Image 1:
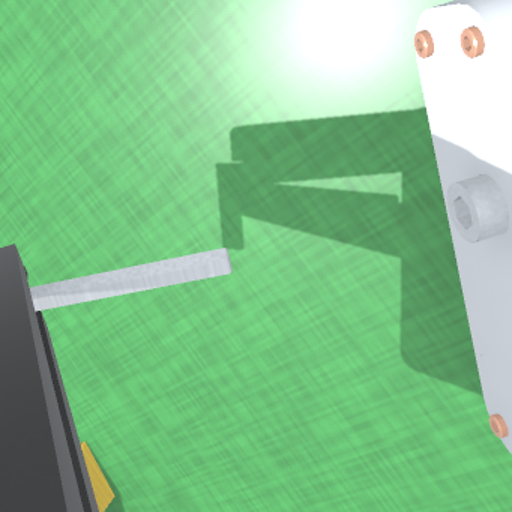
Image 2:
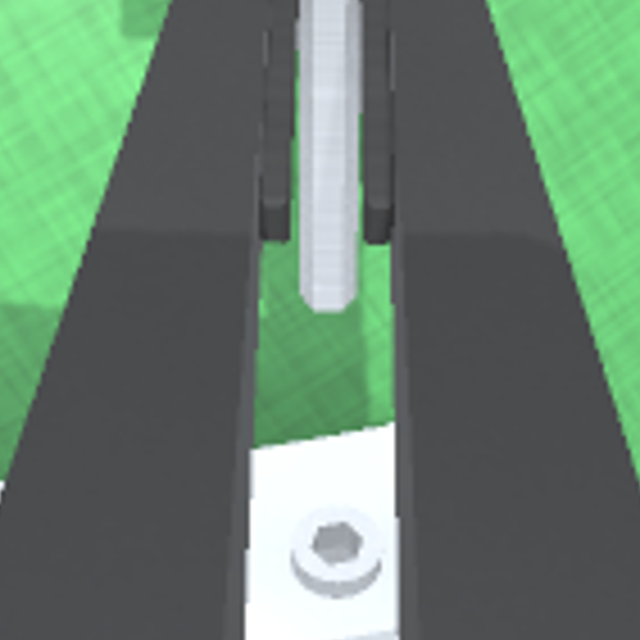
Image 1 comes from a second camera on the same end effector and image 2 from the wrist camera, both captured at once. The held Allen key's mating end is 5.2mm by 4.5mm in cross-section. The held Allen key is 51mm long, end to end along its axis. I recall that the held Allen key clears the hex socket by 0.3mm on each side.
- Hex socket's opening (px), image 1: [462, 212]
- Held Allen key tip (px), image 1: [229, 260]
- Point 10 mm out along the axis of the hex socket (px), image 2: [338, 502]
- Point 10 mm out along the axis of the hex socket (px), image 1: [399, 231]
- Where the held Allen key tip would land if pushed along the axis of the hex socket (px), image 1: [436, 198]
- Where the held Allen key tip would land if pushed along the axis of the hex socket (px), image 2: [325, 476]
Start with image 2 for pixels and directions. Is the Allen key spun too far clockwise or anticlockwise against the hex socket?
clockwise
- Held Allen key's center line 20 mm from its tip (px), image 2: [329, 130]
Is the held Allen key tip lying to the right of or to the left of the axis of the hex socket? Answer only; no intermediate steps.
Left
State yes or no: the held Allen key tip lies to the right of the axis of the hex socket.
No
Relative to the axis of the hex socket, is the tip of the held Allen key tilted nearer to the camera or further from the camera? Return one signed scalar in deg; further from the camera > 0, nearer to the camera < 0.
-11.3
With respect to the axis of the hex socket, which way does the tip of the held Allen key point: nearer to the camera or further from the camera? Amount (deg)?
11.3° nearer
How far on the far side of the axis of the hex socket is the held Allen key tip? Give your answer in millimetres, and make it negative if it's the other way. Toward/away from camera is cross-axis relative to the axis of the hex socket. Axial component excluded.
8.8
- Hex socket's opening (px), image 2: [337, 543]
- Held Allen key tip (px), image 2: [328, 297]
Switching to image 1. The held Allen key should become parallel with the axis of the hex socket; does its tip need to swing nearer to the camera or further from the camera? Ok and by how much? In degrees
9.9° further
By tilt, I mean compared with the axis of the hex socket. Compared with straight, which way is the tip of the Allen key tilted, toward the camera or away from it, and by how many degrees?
Toward the camera, 9.9°
